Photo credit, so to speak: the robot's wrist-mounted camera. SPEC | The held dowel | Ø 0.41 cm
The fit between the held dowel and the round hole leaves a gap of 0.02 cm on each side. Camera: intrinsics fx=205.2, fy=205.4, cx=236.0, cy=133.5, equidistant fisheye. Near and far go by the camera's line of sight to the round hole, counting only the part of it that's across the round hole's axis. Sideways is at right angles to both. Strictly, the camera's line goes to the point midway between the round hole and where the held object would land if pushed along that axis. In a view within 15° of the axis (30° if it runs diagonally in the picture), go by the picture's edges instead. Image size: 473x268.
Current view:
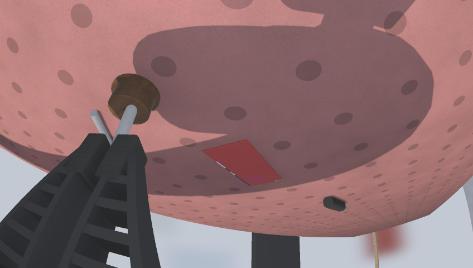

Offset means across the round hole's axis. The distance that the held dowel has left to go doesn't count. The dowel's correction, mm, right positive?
-1.1 mm
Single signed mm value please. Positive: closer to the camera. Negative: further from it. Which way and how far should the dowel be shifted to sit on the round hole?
-10.7
